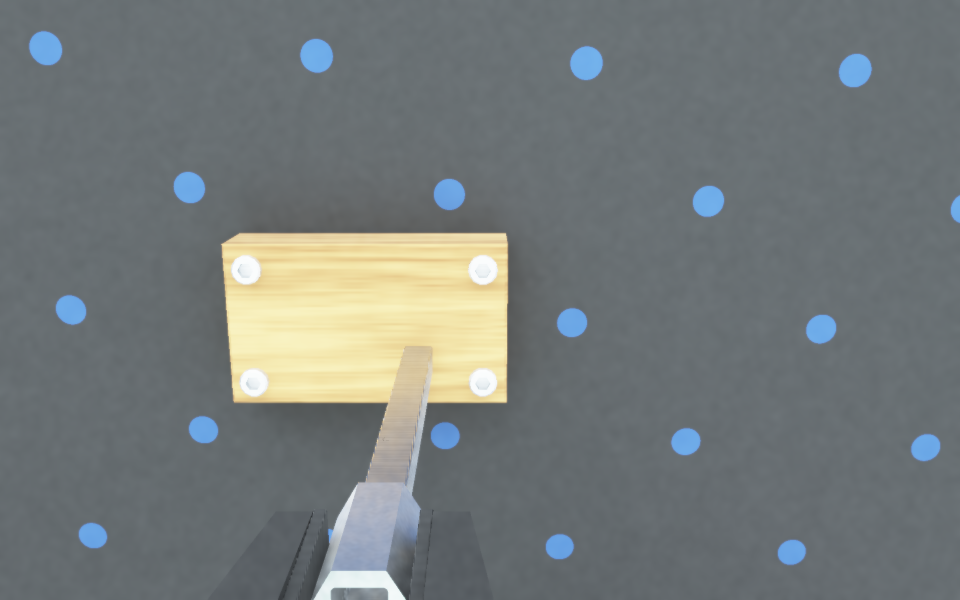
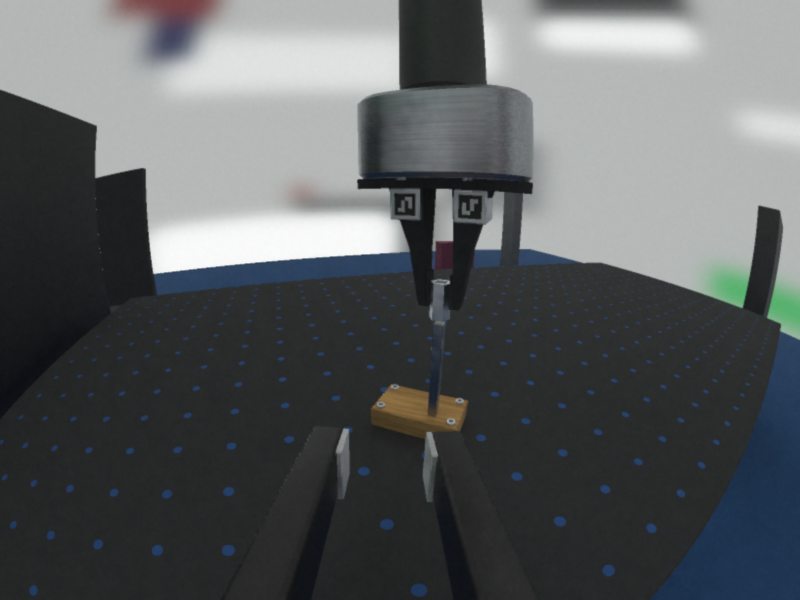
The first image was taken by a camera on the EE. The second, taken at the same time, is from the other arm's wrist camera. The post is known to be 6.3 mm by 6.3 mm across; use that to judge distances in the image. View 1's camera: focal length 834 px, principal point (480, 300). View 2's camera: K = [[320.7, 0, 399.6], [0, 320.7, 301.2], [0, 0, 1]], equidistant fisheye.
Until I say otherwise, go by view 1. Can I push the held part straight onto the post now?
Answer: Yes. It's lined up and straight, so slide it straight on.
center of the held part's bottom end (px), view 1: (382, 516)
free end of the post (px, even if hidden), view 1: (384, 507)
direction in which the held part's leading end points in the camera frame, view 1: [0.00, -0.24, 0.97]
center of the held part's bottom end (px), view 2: (439, 318)
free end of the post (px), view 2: (439, 322)
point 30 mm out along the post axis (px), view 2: (441, 274)
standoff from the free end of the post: 2.6 mm
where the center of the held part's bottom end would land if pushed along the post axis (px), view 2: (439, 322)
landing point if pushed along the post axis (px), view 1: (384, 507)
